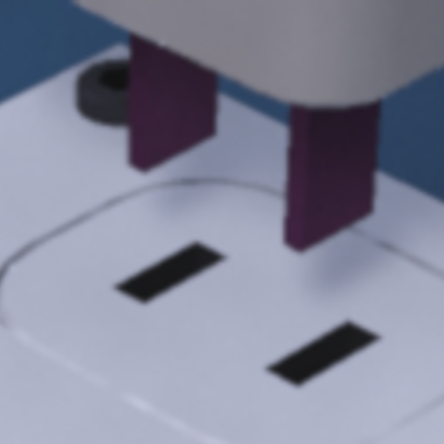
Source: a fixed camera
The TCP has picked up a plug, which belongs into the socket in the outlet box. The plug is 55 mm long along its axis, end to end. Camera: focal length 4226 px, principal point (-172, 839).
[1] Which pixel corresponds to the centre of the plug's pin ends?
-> (248, 194)
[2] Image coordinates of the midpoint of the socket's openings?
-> (245, 312)
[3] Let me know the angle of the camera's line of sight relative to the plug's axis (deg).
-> 59
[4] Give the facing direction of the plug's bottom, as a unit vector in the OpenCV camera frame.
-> [0.03, 0.77, 0.64]
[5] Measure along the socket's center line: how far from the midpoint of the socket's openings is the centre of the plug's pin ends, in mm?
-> 8.3 mm
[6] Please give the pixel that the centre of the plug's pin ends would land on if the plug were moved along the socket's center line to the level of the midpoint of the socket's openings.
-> (243, 311)
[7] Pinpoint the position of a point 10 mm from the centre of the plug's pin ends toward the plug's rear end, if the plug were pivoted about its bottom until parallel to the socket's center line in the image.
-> (255, 45)
